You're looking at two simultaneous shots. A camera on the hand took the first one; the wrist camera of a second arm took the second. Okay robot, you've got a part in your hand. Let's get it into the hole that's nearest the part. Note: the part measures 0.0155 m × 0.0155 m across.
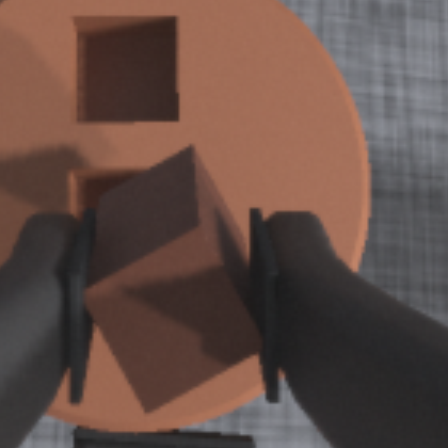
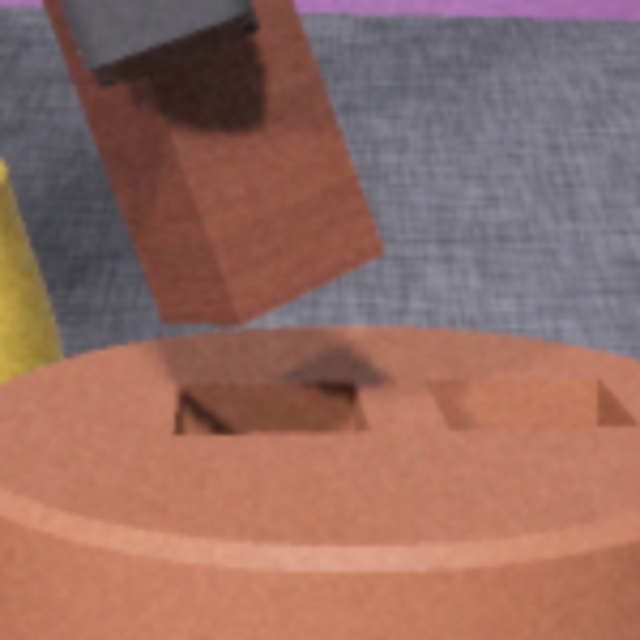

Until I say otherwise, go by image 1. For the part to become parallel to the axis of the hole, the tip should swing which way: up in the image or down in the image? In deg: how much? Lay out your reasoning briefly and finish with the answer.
Tip at [172, 215]
30 mm back along its center line: [172, 279]
If it were straight, that would be at [173, 192]
The difference has a component of 86.0 px down in the image
At about 8.38 px/mm, that's 86.0 / 8.38 = 10.3 mm
Its back end leans asin(10.3 / 30) = 20° that way, so its tip points up in the image
Answer: 20° down
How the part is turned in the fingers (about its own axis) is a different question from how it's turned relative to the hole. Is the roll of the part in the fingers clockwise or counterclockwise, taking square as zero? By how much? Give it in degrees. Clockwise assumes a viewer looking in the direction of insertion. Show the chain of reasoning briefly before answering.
Across its tip, its midline runs from [126, 241] to [218, 190]
Square in the fingers, that would run from [119, 216] to [225, 215]
So it's rolled about 29° counterclockwise
Answer: 29° counterclockwise
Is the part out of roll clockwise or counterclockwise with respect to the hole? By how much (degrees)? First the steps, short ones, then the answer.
Across its tip, its midline runs from [126, 241] to [218, 190]
Matched to the hole, that would run from [119, 216] to [225, 215]
So it's rolled about 29° counterclockwise
Answer: 29° counterclockwise
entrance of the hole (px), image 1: [123, 224]
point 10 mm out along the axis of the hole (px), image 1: [121, 218]
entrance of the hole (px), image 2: [269, 407]
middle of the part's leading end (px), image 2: [272, 289]
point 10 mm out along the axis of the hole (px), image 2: [269, 302]
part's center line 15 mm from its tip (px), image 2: [214, 132]
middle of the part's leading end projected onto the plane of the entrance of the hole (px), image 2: [272, 429]
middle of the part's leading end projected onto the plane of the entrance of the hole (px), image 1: [171, 223]
